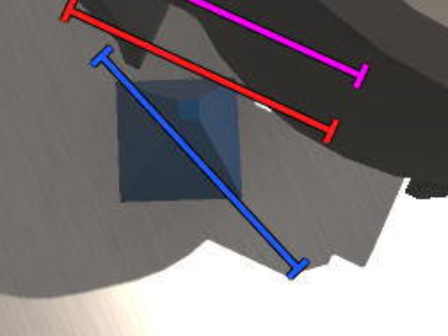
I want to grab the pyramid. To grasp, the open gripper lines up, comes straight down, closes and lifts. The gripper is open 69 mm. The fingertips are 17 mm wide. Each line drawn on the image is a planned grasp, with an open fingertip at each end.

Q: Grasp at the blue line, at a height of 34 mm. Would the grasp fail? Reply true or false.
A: false
